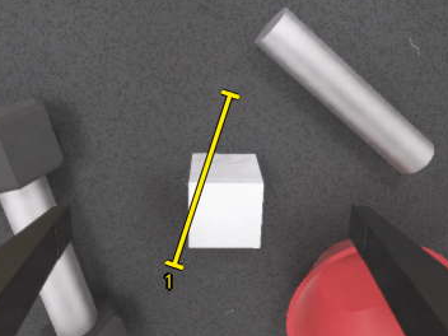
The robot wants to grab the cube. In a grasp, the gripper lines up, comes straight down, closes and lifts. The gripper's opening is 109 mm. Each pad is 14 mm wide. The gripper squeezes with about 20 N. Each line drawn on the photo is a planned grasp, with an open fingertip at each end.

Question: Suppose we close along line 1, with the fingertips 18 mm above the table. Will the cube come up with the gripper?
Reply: Yes.
